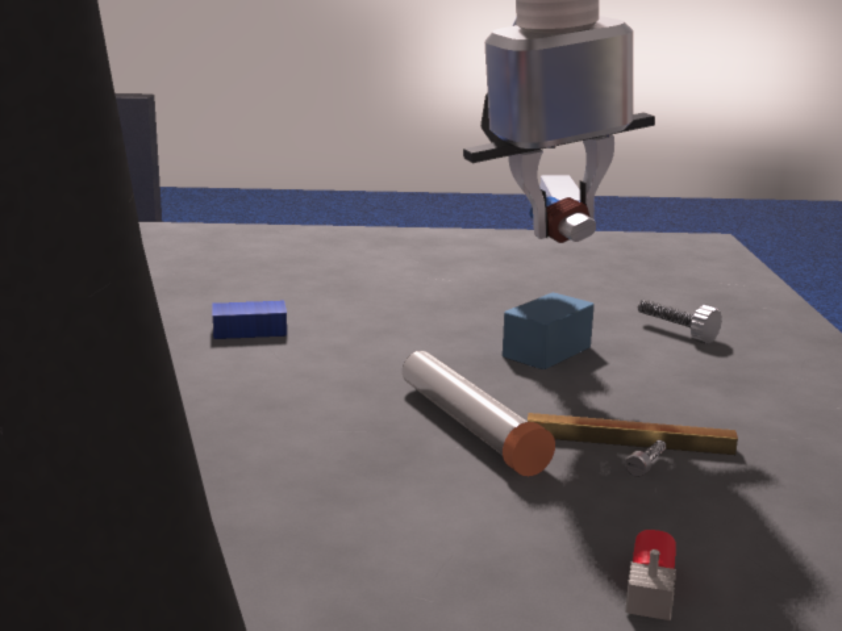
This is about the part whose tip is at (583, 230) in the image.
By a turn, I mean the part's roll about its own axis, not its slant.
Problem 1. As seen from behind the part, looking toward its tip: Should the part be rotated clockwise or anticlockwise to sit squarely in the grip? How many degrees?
anticlockwise, 13 degrees
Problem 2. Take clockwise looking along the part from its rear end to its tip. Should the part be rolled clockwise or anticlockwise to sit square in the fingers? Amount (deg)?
anticlockwise, 13 degrees
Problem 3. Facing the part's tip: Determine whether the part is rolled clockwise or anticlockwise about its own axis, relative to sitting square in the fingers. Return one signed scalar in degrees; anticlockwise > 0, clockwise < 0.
13
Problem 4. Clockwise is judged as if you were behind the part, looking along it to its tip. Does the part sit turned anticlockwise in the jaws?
no
